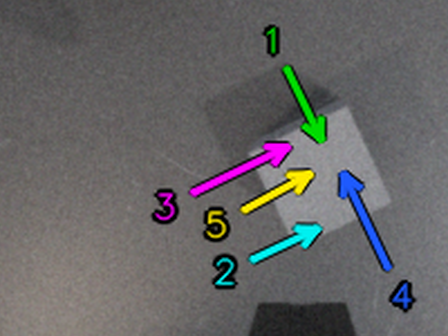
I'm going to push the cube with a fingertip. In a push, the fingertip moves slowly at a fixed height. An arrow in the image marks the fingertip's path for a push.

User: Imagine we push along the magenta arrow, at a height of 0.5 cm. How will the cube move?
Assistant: It slides, and turns clockwise by about 30° (seen from above).
